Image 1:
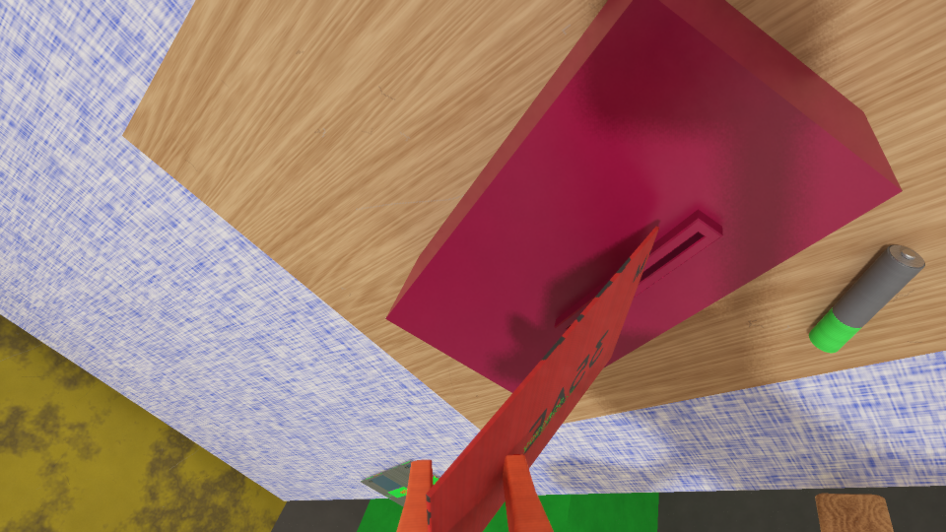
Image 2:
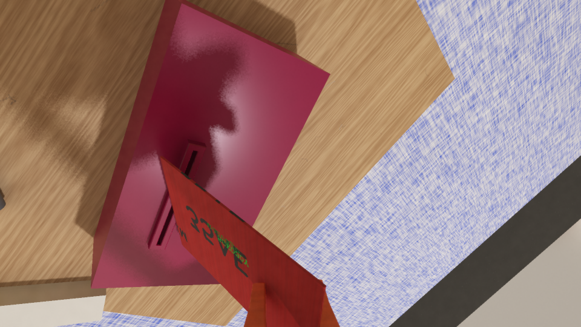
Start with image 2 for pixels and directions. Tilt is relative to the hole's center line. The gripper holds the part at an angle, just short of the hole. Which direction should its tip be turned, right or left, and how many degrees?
Right, 22 degrees
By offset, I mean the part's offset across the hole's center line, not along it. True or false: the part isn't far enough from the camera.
True
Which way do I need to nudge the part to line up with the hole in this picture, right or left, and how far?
Right, 2 mm
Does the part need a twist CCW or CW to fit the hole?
It needs a 28° twist CW.
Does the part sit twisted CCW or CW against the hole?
It sits twisted 28° CCW.
